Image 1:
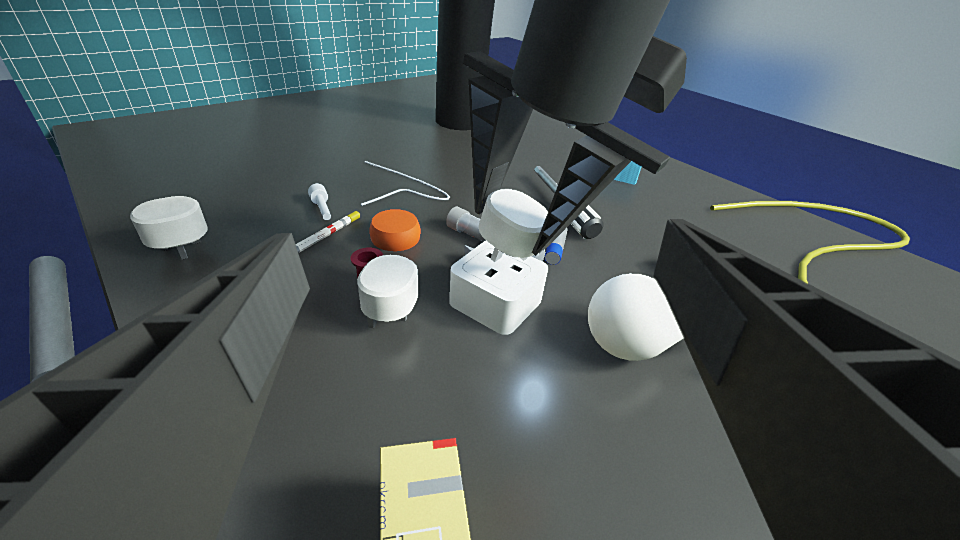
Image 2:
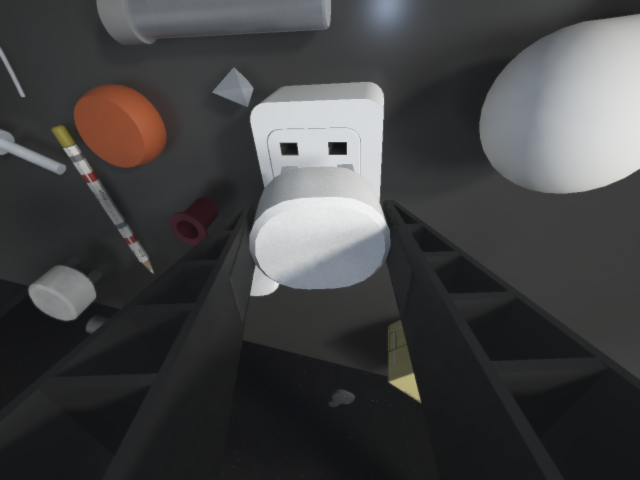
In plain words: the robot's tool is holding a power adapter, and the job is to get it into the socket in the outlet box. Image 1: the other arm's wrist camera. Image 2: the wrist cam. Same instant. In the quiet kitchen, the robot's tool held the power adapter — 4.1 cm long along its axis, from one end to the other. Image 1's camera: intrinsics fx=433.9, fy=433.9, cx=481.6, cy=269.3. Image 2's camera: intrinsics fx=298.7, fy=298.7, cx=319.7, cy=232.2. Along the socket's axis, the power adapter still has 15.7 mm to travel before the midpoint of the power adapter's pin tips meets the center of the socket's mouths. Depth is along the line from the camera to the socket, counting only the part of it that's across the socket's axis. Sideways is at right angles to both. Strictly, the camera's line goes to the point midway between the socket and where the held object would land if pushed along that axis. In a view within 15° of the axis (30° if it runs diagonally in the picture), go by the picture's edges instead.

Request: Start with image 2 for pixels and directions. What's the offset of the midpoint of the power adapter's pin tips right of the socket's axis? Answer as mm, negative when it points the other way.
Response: 4.9

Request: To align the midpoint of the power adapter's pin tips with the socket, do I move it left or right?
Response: Left

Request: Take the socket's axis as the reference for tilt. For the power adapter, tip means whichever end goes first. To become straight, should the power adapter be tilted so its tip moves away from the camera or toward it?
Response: It should be tilted so its tip moves toward the camera.

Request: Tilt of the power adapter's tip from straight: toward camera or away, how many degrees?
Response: Away, 5.7°

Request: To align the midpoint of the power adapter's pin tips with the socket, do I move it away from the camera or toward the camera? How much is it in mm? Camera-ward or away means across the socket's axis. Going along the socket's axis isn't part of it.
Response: 0.6 mm toward

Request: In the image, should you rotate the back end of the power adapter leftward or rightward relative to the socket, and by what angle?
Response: Leftward, 10.1°

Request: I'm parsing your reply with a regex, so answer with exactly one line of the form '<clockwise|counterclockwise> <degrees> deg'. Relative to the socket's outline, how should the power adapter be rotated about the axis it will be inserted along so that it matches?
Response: counterclockwise 2.8 deg

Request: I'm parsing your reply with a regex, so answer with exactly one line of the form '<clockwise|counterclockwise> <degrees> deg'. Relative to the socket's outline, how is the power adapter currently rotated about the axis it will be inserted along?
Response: clockwise 2.8 deg
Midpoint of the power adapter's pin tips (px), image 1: (502, 254)
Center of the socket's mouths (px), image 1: (496, 268)
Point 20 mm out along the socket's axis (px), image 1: (499, 245)
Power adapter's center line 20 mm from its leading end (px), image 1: (510, 233)
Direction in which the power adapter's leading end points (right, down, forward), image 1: [-0.25, 0.70, 0.67]
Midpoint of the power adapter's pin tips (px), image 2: (318, 190)
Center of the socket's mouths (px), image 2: (314, 168)
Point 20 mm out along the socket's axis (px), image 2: (305, 189)
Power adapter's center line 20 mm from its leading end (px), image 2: (319, 215)
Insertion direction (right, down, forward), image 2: [0.18, -0.60, 0.78]
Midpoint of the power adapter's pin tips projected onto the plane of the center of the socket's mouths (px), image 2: (324, 173)
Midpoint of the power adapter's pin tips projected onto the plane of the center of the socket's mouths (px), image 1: (499, 272)
